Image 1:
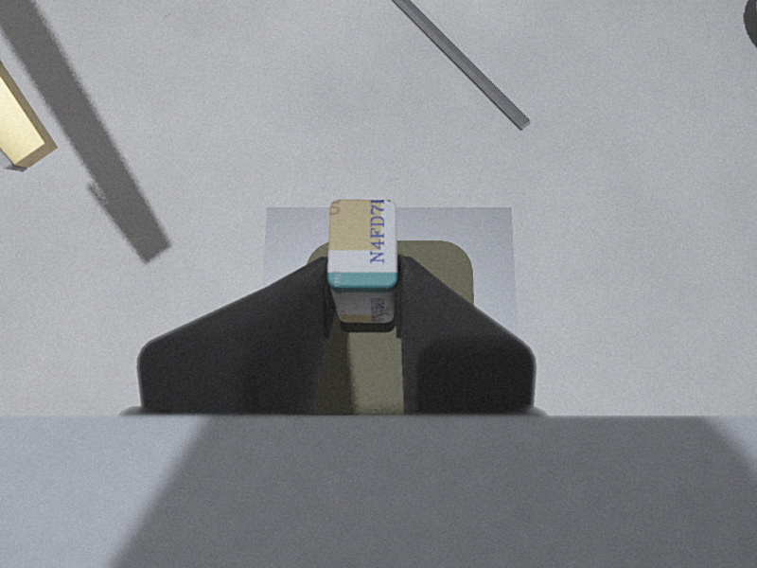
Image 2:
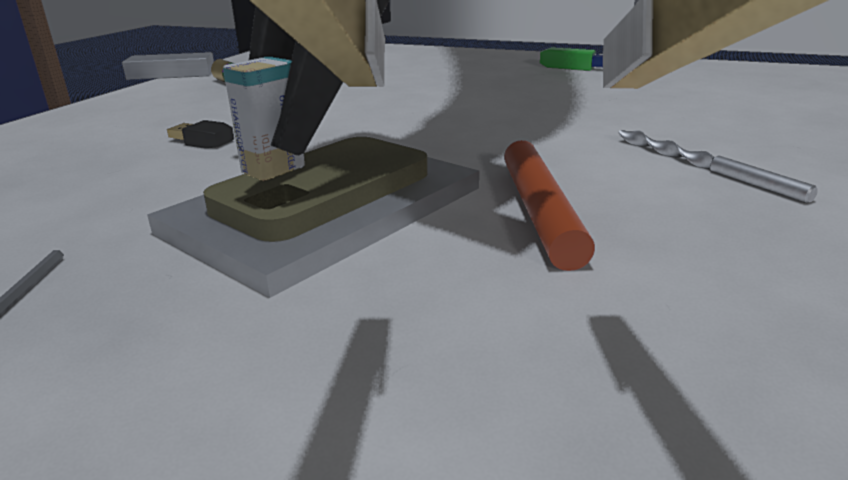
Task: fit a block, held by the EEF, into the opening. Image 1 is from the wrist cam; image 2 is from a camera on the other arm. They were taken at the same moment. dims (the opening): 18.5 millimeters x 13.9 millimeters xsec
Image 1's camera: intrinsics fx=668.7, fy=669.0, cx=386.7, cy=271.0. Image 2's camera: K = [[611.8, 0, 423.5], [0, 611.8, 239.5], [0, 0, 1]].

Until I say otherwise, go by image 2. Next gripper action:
It's lined up and straight, so guide it straight in.
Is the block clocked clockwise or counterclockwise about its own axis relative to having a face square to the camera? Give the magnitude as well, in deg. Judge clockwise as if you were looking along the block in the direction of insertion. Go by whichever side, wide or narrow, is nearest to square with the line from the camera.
Counterclockwise, 34.8 deg
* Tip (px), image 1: x=366, y=286
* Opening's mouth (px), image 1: x=367, y=296
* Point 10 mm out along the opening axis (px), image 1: x=366, y=285
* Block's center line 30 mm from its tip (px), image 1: x=363, y=247
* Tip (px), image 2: x=273, y=169
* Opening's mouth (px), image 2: x=277, y=196
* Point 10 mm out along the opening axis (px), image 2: x=273, y=167
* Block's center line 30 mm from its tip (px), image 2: x=259, y=74
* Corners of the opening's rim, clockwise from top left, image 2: x=240, y=200, x=285, y=183, x=312, y=192, x=267, y=210
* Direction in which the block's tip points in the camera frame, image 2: [0.03, 0.89, 0.45]
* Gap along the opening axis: 9 mm
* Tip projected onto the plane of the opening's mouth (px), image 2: x=277, y=196
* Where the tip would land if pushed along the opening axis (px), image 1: x=367, y=296
